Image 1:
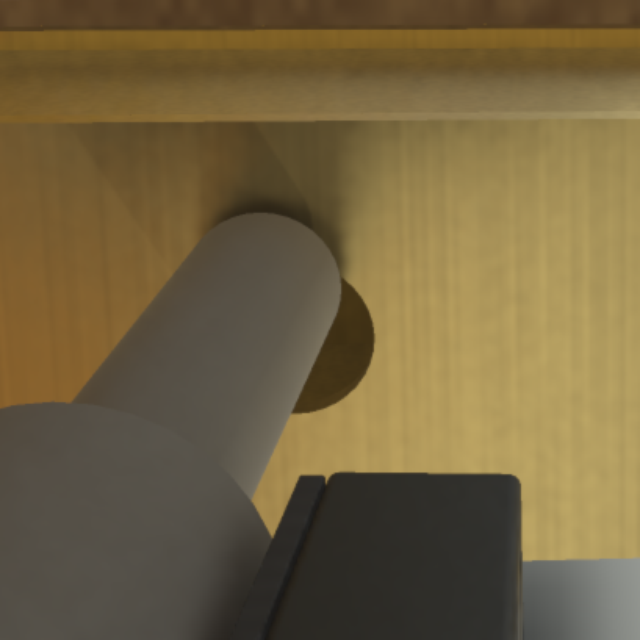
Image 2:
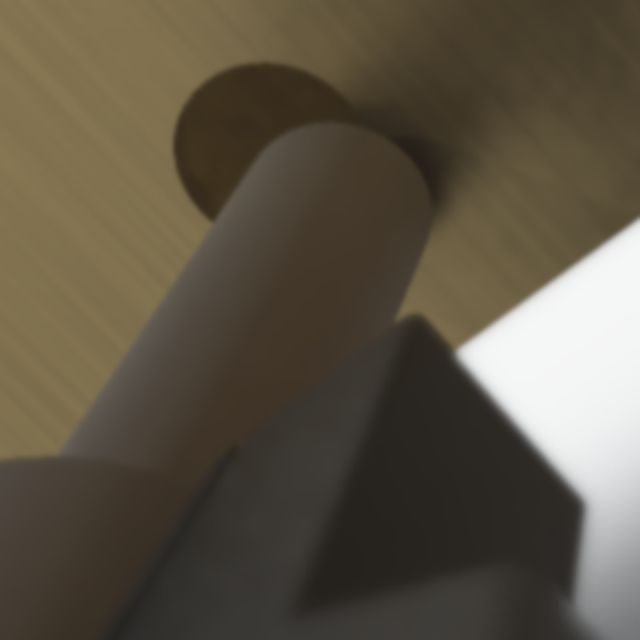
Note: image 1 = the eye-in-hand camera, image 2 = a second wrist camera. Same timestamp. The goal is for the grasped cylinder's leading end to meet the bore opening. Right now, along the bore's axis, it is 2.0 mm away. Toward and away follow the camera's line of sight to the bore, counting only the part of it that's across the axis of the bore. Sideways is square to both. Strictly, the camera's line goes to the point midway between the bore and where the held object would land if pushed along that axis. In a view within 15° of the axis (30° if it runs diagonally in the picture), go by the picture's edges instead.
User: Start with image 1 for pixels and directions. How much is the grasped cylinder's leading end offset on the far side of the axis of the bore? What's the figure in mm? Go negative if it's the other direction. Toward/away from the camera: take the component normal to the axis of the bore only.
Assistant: -3.9
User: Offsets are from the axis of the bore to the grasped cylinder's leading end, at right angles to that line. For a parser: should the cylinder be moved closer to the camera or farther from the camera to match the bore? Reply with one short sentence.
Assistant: It should be moved farther from the camera.
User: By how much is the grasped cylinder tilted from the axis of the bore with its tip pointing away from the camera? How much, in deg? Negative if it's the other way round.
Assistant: 1
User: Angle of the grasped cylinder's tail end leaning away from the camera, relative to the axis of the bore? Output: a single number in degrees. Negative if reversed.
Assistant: -1
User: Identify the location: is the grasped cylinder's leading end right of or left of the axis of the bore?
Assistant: Left
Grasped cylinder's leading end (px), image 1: (262, 287)
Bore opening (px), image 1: (292, 338)
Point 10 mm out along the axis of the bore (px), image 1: (270, 388)
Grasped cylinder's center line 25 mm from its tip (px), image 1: (185, 413)
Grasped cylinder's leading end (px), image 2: (338, 210)
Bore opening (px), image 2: (273, 156)
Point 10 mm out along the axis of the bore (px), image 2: (228, 216)
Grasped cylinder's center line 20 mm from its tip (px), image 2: (261, 353)
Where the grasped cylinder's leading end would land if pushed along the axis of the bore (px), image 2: (345, 198)
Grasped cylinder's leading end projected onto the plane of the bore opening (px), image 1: (267, 278)
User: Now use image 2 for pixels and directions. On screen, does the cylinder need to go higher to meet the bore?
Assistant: Yes
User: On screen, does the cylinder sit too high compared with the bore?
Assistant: No
